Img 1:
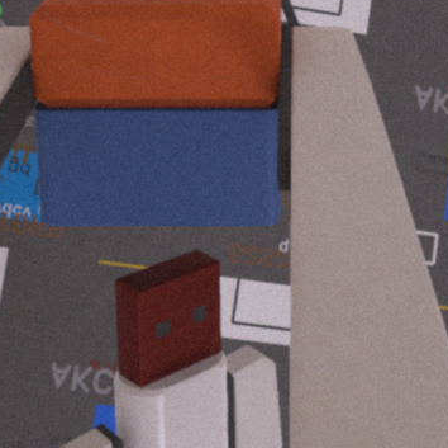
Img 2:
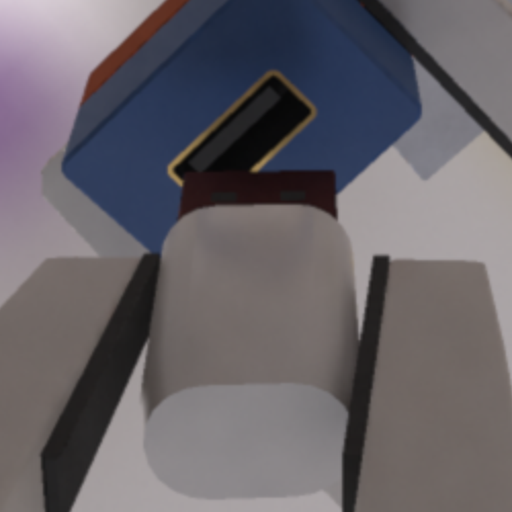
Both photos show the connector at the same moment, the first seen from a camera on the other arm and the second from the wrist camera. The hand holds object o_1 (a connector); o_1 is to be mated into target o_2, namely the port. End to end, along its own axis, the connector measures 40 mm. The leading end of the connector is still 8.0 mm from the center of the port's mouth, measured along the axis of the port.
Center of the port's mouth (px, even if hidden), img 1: (168, 195)
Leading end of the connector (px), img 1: (168, 268)
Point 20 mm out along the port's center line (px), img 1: (173, 353)
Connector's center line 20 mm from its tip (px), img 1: (172, 424)
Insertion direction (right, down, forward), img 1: [0.00, -0.97, -0.26]
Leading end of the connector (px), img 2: (260, 196)
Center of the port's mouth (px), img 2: (241, 140)
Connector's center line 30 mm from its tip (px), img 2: (253, 367)
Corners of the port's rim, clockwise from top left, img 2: (170, 170), (273, 72), (314, 111), (211, 207)
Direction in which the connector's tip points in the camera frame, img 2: [-0.09, -0.43, 0.90]
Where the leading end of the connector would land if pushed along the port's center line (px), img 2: (262, 160)
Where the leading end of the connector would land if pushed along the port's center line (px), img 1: (166, 203)
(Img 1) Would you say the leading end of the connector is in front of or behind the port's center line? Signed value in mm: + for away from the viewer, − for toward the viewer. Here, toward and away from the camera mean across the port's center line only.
-2.4
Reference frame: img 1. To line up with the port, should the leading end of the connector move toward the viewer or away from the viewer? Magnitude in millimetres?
Away, 2.4 mm
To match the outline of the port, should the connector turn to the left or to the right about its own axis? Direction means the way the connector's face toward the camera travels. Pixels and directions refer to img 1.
Left
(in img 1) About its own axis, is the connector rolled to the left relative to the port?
No
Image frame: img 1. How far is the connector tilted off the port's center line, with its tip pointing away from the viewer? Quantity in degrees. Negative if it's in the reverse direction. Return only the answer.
0
